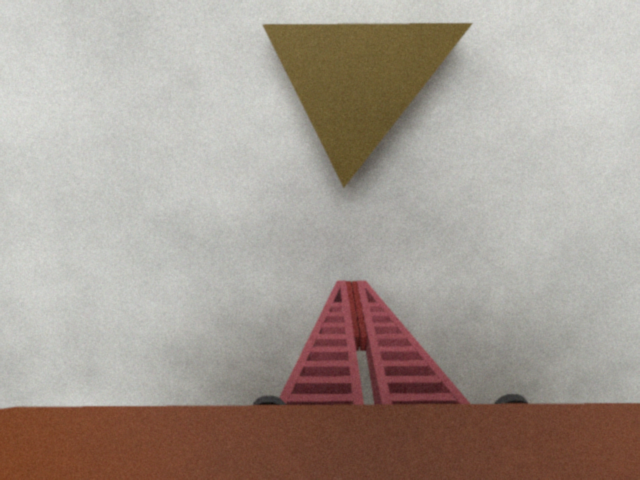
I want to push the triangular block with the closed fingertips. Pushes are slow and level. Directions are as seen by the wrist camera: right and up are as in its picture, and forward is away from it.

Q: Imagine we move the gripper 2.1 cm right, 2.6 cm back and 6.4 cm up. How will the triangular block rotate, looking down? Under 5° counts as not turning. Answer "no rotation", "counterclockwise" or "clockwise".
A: counterclockwise

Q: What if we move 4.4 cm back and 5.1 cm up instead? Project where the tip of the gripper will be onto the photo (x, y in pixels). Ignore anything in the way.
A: [368, 58]

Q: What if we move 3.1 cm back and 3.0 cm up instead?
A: [361, 175]

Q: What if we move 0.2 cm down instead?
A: [351, 294]
